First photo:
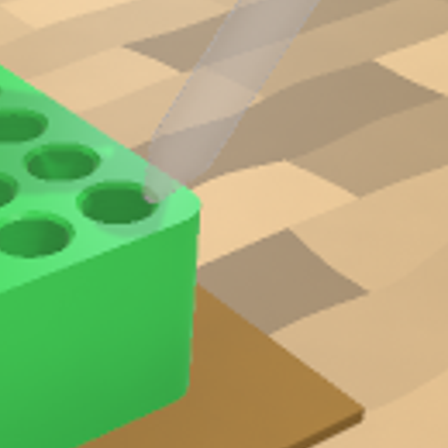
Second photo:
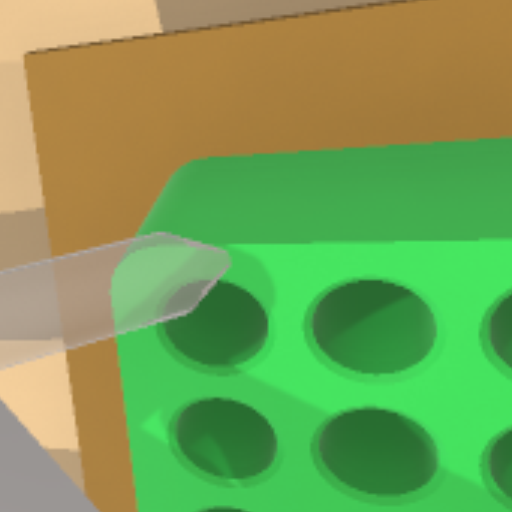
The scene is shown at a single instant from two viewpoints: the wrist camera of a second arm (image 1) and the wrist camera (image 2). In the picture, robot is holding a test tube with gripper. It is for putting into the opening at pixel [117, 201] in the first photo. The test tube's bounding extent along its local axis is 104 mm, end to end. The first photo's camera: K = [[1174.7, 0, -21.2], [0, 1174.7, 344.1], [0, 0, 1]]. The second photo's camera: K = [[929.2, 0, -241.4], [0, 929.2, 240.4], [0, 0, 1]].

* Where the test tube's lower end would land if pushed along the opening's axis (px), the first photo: [147, 239]
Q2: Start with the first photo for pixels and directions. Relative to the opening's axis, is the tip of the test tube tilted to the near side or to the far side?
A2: Near side
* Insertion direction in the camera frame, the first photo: [0.06, 0.79, 0.61]
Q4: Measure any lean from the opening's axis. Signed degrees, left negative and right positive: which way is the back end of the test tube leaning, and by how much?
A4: +30°
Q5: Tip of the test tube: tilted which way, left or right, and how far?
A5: 30° to the left
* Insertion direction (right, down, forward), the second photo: [0.53, -0.36, 0.77]
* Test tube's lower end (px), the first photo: [149, 199]
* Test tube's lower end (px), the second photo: [222, 259]
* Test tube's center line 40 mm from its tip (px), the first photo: [255, 36]
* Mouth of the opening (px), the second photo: [213, 326]
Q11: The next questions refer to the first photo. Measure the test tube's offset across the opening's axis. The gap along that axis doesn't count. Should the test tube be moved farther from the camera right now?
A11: Yes
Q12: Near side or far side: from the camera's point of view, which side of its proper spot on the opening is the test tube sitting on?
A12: Near side
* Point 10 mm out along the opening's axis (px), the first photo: [117, 163]
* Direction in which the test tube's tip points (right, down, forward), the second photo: [0.91, -0.19, 0.38]
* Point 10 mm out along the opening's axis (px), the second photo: [204, 352]
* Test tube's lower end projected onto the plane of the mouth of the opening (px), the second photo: [230, 236]
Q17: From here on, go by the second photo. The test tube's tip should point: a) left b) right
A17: a
